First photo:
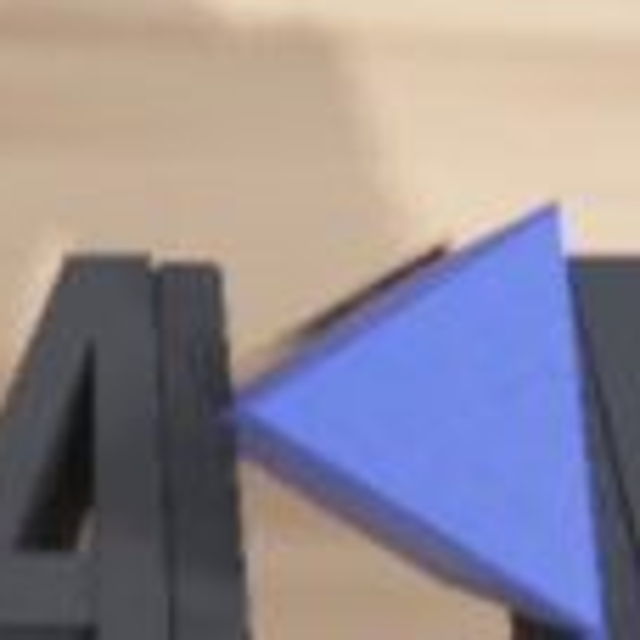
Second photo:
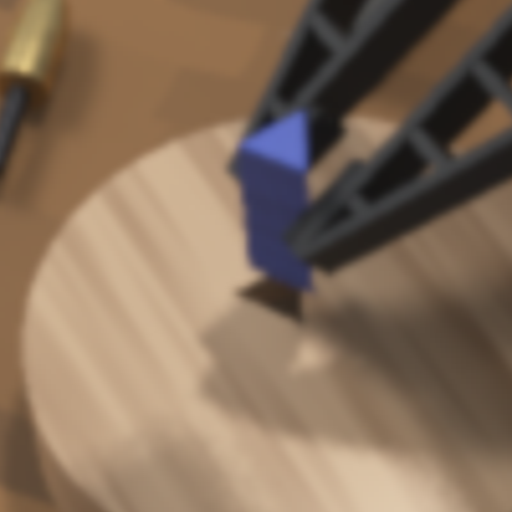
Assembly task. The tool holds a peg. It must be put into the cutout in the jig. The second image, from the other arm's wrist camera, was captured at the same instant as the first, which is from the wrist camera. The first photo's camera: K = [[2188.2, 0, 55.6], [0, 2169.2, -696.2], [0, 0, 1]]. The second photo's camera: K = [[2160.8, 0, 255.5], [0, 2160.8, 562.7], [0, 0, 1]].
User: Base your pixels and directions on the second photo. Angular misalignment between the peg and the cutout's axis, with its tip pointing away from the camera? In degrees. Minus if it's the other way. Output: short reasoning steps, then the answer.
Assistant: If it were straight, the peg would be seen about 38° from end-on
It's seen about 36° from end-on
Its back end leans 38 - 36 = 2° towards the camera, so its tip points away from the camera
Answer: 2

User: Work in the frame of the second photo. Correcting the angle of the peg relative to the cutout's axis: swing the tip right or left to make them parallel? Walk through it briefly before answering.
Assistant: Tip at (290, 265)
20 mm back along its center line: (285, 178)
If it were straight, that would be at (291, 174)
The difference has a component of 6.2 px left
At about 7.33 px/mm, that's 6.2 / 7.33 = 0.8 mm
Its back end leans asin(0.8 / 20) = 2° that way, so its tip points right
Answer: left

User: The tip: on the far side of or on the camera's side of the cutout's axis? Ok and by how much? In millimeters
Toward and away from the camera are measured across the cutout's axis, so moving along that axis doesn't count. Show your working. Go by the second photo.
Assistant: Tip at (290, 265), cutout at (278, 292)
Gap along the axis ≈ 7.6 mm
Pushed straight in, it lands at (290, 297)
Its miss has a component of 5.8 px towards the camera
Scale that way ≈ 5.43 px/mm
Offset = 5.8 / 5.43 = 1.1 mm
Answer: camera's side, 1.1 mm

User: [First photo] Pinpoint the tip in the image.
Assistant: (347, 422)

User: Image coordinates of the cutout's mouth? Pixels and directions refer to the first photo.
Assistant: (368, 389)

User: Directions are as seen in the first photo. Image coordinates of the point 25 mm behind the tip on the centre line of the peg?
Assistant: (450, 412)

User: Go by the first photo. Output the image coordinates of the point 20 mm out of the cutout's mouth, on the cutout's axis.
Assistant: (447, 409)

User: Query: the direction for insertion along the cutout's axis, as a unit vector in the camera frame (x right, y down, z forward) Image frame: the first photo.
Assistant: [0.00, 0.42, 0.91]

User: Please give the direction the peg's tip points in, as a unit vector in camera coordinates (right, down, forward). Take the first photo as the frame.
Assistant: [0.00, 0.47, 0.88]

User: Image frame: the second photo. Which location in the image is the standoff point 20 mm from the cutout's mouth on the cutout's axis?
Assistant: (278, 204)

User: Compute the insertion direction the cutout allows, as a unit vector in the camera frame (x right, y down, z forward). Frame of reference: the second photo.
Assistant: [0.01, 0.50, 0.86]

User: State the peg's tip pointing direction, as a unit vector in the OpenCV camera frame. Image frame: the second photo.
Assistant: [0.05, 0.48, 0.88]

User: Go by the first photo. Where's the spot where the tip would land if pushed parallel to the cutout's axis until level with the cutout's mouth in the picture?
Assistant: (325, 413)
